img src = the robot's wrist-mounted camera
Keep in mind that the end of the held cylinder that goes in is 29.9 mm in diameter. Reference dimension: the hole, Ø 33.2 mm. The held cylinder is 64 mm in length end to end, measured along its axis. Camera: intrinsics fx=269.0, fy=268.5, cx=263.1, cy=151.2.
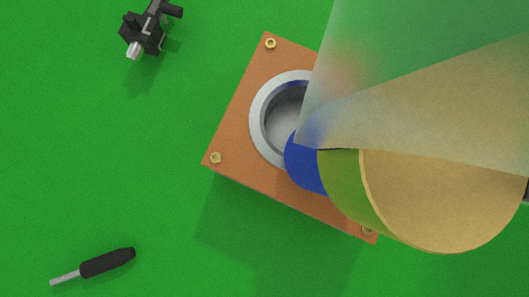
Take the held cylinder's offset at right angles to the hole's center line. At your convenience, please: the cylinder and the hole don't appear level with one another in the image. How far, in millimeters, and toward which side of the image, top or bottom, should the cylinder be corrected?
Toward the top, 16.9 mm
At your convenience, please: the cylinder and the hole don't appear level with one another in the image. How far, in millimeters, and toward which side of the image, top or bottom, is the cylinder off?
Toward the bottom, 16.9 mm
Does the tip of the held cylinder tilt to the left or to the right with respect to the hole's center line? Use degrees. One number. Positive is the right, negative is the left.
-13.5
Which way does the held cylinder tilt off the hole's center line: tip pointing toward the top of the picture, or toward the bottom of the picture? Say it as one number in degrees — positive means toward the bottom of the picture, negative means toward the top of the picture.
-4.5
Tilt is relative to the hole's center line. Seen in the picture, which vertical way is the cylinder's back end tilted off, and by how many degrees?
Down, 4.5°
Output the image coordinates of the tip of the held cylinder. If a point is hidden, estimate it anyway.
[317, 156]
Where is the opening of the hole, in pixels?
[300, 119]
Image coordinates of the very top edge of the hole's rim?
[300, 84]
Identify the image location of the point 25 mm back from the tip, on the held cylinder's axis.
[347, 155]
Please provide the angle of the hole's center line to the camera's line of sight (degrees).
14.2
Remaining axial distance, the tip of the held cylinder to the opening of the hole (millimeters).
Hard to tell from nearly end-on: about 0 to 8 mm. A side view would settle it.
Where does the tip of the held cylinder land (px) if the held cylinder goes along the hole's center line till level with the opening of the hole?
[316, 157]
